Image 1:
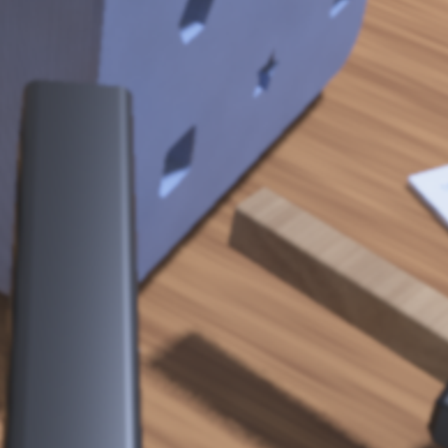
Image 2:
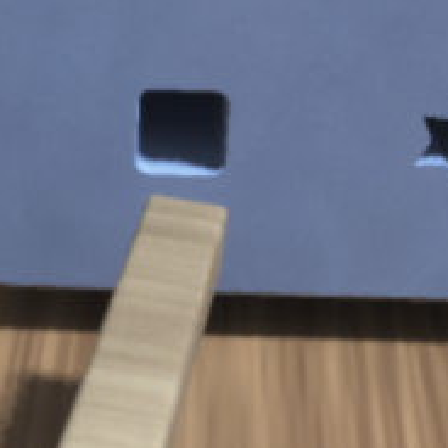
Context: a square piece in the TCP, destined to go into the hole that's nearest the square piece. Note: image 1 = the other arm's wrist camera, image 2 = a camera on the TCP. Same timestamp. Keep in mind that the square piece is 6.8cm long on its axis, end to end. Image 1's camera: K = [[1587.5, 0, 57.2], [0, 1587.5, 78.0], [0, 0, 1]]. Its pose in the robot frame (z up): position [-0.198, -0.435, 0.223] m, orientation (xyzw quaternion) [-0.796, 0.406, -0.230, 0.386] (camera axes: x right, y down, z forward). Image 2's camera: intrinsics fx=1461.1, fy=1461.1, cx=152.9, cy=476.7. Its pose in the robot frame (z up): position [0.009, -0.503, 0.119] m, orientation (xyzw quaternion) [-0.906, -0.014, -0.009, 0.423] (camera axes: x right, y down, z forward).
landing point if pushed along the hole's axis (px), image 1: [176, 183]
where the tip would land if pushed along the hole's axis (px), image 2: [183, 175]
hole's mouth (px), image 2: [181, 133]
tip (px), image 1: [246, 216]
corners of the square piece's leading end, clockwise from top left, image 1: [234, 206], [266, 185], [257, 226], [226, 247]
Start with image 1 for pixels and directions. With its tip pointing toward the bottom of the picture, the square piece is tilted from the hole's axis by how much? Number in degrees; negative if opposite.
-6.4
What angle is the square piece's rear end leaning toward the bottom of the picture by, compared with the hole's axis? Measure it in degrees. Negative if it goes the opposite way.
6.4
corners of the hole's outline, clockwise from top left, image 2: [138, 90], [228, 93], [223, 174], [136, 171]
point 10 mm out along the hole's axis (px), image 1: [224, 182]
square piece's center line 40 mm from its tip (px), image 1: [426, 329]
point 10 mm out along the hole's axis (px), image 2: [181, 170]
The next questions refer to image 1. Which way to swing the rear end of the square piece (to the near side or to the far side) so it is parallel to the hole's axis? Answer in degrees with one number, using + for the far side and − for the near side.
6.4
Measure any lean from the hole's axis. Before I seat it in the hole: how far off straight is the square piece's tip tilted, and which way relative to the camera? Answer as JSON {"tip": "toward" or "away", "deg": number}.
{"tip": "away", "deg": 6.4}
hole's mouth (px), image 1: [178, 160]
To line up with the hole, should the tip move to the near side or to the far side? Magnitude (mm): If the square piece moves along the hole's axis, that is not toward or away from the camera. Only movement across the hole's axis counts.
near side, 4 mm
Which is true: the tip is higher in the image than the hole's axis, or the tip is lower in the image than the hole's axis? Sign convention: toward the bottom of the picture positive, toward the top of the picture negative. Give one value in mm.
4
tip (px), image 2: [183, 236]
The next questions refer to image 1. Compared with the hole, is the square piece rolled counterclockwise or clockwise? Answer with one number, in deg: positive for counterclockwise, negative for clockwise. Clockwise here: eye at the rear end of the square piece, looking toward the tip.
-3.5
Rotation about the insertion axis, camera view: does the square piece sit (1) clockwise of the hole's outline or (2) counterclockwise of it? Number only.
1
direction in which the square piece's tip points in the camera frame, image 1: [-0.73, -0.45, 0.52]
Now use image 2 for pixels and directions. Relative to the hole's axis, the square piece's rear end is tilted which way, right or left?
left
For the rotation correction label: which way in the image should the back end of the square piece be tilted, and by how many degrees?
Right, 9.0°
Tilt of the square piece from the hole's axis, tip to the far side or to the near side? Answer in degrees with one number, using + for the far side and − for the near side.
-0.1
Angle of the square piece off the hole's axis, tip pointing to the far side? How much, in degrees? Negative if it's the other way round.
-0.1
